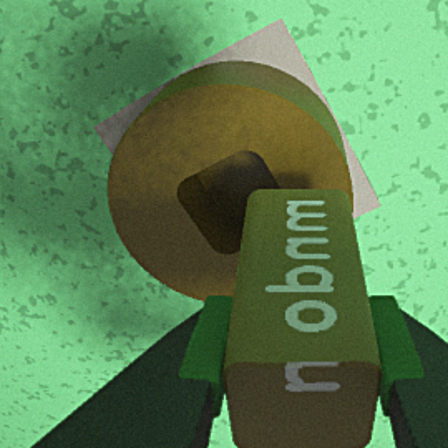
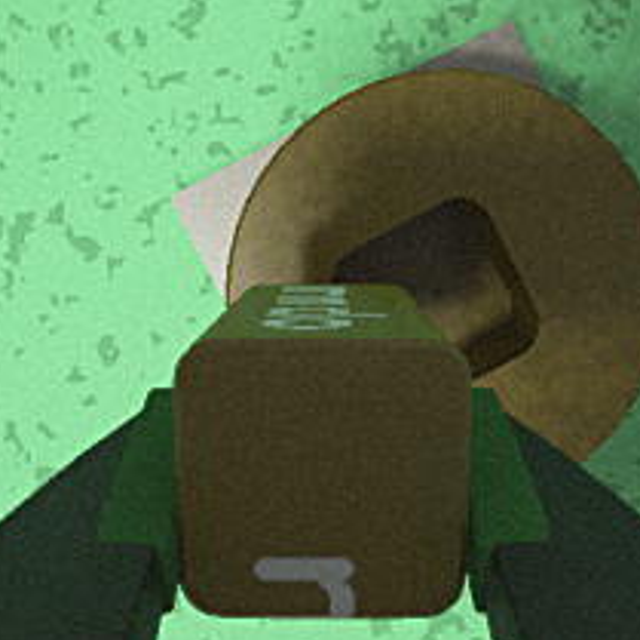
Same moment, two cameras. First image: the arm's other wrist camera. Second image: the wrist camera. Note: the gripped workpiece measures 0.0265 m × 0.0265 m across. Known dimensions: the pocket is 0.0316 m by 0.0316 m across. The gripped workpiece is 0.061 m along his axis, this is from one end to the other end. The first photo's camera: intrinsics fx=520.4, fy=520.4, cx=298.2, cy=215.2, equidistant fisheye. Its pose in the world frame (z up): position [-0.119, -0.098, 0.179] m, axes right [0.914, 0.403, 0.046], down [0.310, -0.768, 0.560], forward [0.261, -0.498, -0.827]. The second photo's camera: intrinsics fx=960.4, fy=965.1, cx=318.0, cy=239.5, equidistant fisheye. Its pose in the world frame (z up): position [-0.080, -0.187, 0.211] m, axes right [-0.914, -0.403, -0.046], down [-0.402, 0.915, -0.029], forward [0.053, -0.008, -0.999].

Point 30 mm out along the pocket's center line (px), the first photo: [224, 256]
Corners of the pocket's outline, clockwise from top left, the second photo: [318, 267], [474, 184], [551, 339], [399, 420]
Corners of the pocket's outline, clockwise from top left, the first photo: [169, 187], [253, 143], [301, 223], [220, 259]
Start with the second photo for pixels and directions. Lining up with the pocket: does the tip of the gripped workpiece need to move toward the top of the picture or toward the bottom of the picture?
Up
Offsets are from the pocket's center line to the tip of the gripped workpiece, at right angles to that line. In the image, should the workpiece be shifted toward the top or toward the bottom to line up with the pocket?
Toward the top
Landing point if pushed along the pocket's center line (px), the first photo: [298, 186]
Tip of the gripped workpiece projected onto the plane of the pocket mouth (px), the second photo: [323, 341]
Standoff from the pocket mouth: 27.7 mm
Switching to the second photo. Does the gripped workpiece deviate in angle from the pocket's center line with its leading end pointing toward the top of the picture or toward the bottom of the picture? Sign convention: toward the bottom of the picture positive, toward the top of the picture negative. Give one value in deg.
1.3
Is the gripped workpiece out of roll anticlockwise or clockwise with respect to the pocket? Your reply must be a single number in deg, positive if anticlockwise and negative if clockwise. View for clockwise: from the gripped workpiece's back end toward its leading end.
-27.7
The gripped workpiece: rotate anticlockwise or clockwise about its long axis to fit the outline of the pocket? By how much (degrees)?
27.7 deg anticlockwise
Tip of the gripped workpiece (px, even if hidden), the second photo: [325, 371]
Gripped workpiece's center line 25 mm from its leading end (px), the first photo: [299, 289]
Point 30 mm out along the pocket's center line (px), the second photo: [461, 329]
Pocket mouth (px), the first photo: [235, 205]
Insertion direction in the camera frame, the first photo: [0.00, -0.49, 0.87]
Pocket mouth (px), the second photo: [437, 304]
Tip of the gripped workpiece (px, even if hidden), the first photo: [298, 231]
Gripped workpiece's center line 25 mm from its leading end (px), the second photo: [324, 405]
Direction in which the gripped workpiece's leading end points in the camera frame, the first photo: [-0.01, -0.51, 0.86]
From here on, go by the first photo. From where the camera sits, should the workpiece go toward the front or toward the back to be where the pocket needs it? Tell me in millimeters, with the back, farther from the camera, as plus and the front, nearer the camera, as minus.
+9.4 mm
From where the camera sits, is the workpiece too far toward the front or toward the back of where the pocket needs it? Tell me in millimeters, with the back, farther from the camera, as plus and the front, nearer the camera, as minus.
-9.4 mm
